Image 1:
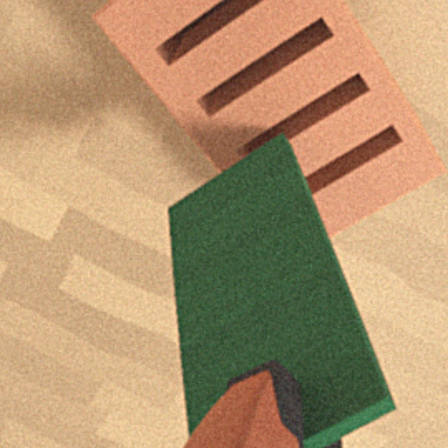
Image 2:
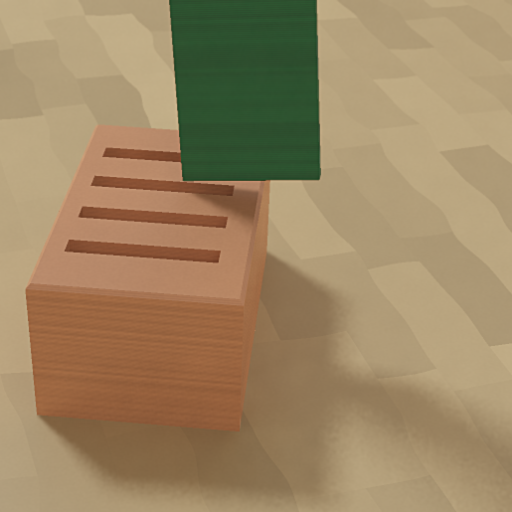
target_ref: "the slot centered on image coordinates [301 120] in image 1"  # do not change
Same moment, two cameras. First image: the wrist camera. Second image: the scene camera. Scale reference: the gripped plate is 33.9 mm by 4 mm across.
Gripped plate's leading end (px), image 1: [228, 175]
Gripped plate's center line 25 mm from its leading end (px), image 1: [242, 238]
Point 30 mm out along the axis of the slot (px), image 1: [308, 177]
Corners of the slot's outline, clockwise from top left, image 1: [234, 150], [358, 71], [370, 90], [247, 166]
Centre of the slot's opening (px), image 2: [162, 185]
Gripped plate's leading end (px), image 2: [251, 178]
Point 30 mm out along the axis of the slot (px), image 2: [161, 71]
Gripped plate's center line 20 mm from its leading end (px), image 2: [247, 97]
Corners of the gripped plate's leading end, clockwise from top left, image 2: [185, 176], [321, 175], [319, 180], [182, 181]
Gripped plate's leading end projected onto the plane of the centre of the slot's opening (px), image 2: [251, 190]
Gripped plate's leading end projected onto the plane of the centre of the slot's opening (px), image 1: [228, 169]
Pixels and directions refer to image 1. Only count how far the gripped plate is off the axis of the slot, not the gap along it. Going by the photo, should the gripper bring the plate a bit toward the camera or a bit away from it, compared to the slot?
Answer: A bit toward the camera, 13.6 mm.
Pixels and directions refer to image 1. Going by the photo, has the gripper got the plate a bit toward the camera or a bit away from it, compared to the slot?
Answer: A bit away from the camera, 13.6 mm.
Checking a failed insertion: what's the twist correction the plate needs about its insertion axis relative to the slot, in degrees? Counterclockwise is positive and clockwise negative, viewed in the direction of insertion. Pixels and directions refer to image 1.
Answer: 2°
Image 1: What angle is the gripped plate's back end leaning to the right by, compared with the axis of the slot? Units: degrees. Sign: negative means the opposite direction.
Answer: 10
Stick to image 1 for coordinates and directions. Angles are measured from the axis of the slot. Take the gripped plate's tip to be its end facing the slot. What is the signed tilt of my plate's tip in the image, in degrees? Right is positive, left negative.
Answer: -10°
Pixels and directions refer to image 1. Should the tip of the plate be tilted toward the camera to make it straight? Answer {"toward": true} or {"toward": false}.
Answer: {"toward": false}
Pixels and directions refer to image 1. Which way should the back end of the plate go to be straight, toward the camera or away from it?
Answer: Toward the camera, by 5°.
